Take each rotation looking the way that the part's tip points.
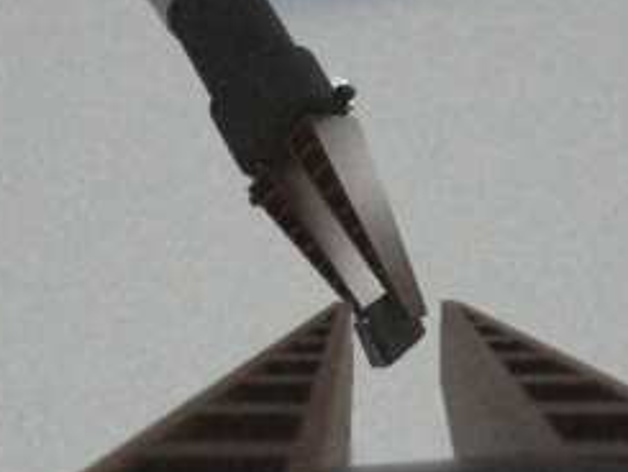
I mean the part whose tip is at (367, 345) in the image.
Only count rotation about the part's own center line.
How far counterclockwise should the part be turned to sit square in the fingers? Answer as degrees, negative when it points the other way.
-20
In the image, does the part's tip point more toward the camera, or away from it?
Toward
